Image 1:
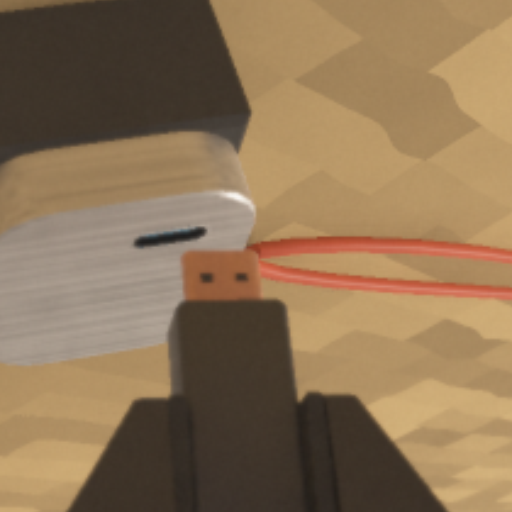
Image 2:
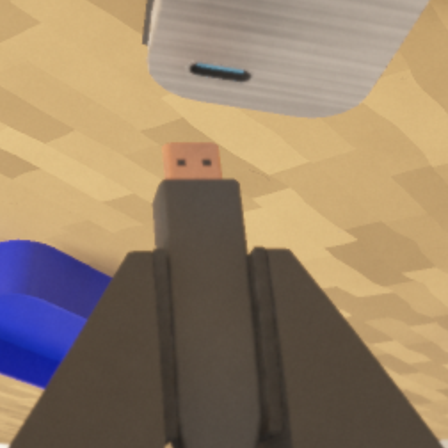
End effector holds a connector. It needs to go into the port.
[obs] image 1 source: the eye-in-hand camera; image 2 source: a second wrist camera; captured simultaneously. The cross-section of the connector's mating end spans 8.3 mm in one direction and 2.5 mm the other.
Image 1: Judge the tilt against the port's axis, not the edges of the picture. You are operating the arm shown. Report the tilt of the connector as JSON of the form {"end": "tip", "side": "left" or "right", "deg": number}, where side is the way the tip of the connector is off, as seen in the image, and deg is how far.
{"end": "tip", "side": "right", "deg": 9.6}

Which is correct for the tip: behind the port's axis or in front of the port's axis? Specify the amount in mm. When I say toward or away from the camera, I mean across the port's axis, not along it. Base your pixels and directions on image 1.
in front, 8 mm

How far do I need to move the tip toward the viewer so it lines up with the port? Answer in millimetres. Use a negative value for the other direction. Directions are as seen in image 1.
-8

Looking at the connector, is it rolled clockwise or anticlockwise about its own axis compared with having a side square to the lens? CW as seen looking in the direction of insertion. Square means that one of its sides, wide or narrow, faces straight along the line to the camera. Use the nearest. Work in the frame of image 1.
clockwise
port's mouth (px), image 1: (170, 237)
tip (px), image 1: (219, 254)
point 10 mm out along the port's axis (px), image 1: (192, 315)
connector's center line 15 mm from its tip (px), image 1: (232, 388)
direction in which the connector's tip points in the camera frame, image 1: [0.00, -0.88, 0.48]
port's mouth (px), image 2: (220, 72)
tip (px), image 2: (190, 145)
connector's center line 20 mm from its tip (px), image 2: (203, 279)
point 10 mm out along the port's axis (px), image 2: (216, 135)
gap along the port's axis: 7 mm
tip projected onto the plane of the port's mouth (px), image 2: (193, 101)
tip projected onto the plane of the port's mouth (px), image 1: (200, 194)
